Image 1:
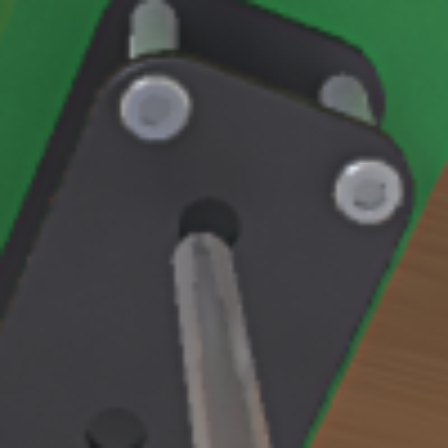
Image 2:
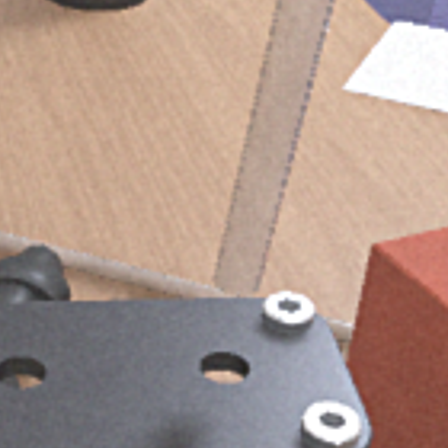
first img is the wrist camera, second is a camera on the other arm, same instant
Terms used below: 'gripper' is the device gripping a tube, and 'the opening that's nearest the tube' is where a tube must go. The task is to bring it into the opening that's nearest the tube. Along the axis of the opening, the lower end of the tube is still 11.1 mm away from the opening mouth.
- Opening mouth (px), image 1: (209, 227)
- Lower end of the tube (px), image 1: (202, 261)
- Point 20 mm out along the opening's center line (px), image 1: (215, 304)
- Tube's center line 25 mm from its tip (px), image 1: (214, 338)
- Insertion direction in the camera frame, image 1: [0.01, -0.31, 0.95]
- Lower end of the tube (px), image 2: (235, 284)
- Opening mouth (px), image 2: (224, 367)
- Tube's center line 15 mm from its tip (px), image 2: (265, 165)
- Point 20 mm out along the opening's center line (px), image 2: (243, 222)
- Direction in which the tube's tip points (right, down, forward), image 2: [-0.15, 0.78, 0.60]
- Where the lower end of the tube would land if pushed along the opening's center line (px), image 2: (226, 360)
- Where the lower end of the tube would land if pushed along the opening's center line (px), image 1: (199, 219)
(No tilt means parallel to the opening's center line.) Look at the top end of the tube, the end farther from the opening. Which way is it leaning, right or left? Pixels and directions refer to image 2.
Right
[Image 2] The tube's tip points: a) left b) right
a
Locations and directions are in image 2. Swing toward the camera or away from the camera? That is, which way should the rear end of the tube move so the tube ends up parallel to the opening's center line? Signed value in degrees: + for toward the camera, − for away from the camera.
+3
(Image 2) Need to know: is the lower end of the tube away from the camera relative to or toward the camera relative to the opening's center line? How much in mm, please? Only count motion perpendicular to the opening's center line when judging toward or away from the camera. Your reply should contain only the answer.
1.3 mm away
